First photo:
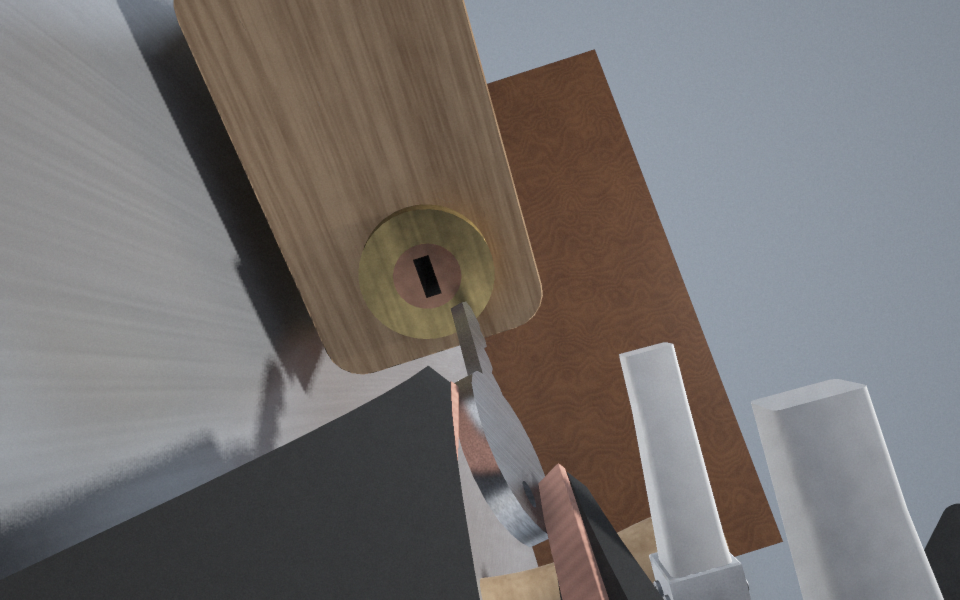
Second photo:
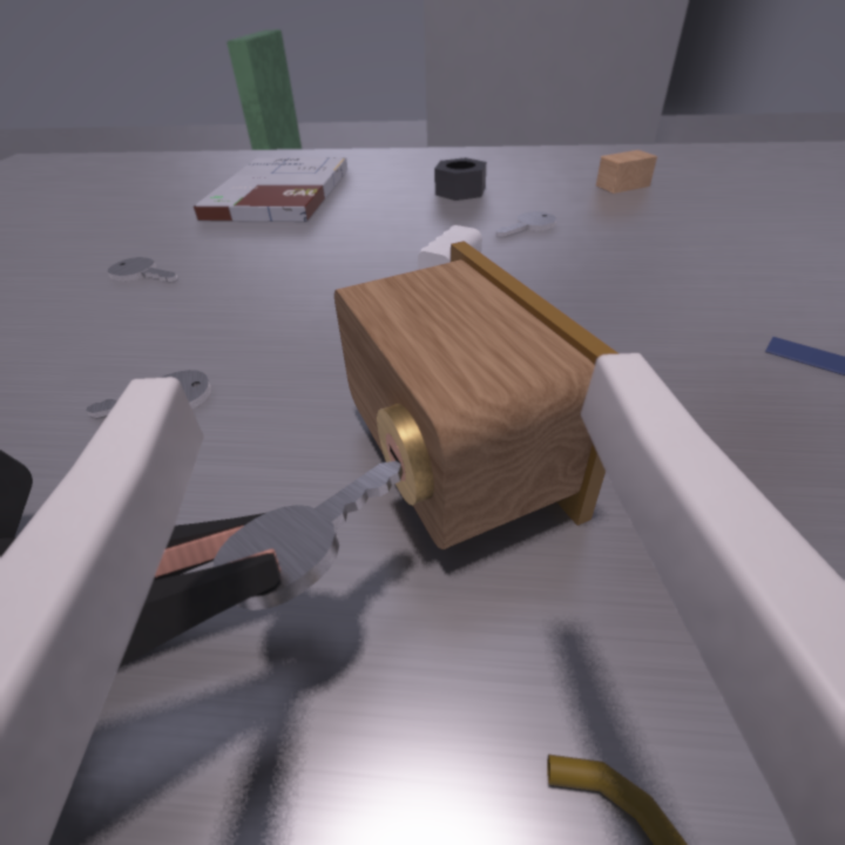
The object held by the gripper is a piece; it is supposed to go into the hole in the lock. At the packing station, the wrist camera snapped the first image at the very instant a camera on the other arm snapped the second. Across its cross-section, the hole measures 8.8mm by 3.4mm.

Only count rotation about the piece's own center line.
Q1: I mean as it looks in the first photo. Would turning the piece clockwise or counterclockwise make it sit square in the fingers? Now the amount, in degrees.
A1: 21° counterclockwise

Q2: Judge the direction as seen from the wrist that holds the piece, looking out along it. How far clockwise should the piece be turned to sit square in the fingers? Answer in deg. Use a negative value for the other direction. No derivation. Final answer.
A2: -21

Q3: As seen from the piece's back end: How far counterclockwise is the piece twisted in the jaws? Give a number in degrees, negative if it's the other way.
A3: -21

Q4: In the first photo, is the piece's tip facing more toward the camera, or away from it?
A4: Away
